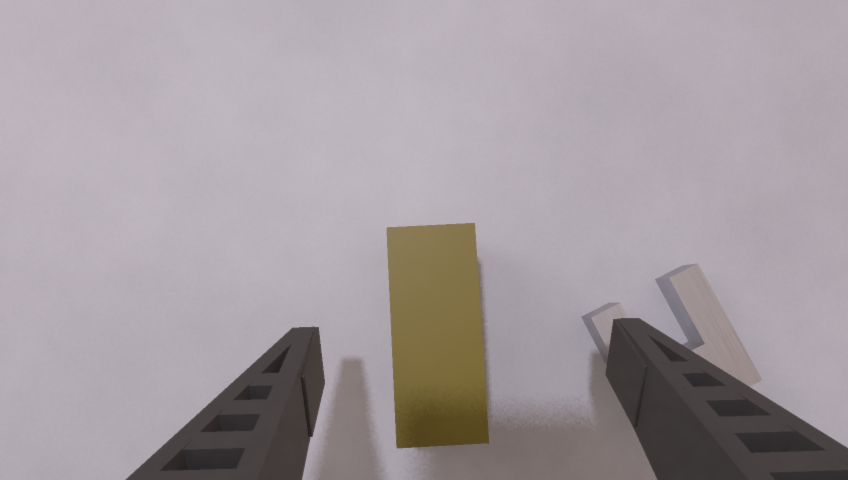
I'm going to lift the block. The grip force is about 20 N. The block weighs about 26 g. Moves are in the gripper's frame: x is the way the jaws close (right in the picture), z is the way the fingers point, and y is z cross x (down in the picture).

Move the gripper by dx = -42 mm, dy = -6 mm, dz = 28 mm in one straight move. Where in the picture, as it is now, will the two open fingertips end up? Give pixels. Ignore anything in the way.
(174, 276) and (414, 270)

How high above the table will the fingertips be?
11 mm

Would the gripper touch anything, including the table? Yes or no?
Yes

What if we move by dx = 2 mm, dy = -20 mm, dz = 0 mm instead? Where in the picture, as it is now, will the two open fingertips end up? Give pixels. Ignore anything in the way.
(320, 271) and (628, 263)

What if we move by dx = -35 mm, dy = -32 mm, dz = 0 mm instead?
(123, 223) and (447, 215)

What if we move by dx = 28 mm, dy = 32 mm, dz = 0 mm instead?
(450, 462) and (707, 454)

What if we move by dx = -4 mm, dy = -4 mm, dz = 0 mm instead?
(300, 342) and (590, 334)

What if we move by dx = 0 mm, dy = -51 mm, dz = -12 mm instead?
(280, 138) and (672, 129)
